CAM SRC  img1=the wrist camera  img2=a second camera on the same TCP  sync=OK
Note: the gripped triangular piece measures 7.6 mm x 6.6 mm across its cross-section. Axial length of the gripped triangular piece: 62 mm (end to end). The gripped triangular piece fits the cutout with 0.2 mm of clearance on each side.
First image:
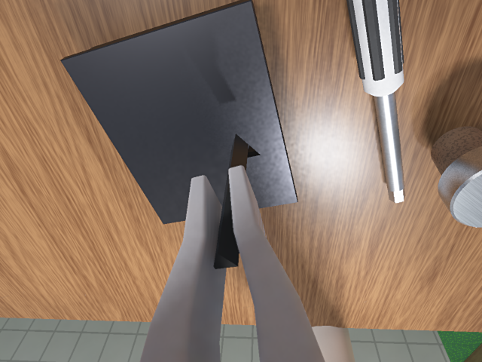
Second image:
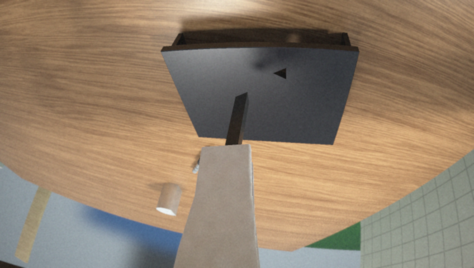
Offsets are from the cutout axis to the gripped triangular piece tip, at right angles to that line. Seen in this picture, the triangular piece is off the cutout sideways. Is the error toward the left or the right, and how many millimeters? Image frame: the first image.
Toward the left, 6.5 mm

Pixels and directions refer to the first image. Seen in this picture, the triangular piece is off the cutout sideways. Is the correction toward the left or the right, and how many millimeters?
Toward the right, 6.5 mm

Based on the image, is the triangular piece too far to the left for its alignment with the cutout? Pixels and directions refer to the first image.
Yes

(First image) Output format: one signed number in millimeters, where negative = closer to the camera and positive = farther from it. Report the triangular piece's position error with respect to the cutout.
-16.7

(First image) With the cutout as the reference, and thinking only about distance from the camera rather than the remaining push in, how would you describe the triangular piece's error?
Closer to the camera than the target
